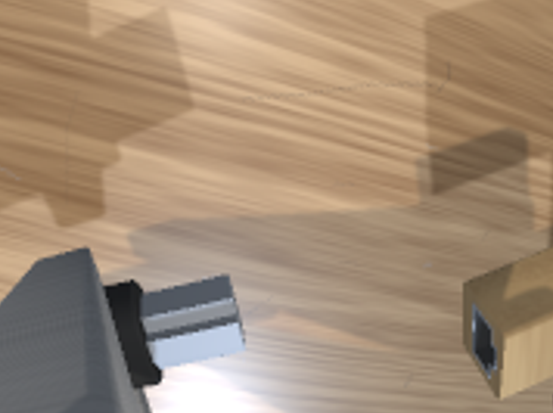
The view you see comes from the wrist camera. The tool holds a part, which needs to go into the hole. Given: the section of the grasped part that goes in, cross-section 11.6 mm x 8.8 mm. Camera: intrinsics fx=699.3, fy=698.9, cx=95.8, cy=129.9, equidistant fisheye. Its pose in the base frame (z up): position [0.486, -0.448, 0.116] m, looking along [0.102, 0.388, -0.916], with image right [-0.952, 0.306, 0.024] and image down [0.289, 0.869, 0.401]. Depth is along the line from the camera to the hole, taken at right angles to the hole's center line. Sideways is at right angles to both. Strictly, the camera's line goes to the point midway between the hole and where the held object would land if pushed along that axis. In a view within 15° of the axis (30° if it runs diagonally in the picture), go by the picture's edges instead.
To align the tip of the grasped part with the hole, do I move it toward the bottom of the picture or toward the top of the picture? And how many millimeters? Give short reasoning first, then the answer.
Leading end at [238, 312], hole at [482, 341]
Gap along the axis ≈ 44.3 mm
Pushed straight in, it lands at [481, 230]
Its miss has a component of 103.3 px toward the top of the picture
Scale that way ≈ 5.43 px/mm
Offset = 103.3 / 5.43 = 19.0 mm
So: down, 19.0 mm
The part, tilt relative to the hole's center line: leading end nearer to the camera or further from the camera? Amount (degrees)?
nearer, 4°
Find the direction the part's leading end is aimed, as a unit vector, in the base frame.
[-1.00, 0.00, 0.09]
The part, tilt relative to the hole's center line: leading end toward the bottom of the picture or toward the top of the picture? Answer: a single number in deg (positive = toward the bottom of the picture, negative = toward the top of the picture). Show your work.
Leading end at [238, 312]
10 mm back along its center line: [179, 326]
If it were straight, that would be at [179, 329]
The difference has a component of 3.7 px toward the top of the picture
At about 5.96 px/mm, that's 3.7 / 5.96 = 0.6 mm
Its rear end leans asin(0.6 / 10) = 3° that way, so its leading end points toward the bottom of the picture
So: 3
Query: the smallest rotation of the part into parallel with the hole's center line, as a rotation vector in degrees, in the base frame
[0, -5, 0]
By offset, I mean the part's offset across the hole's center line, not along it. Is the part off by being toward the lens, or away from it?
Toward the lens, 17.8 mm.
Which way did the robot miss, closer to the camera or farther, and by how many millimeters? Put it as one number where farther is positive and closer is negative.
-17.8 mm
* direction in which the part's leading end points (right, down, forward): [0.95, -0.25, -0.18]
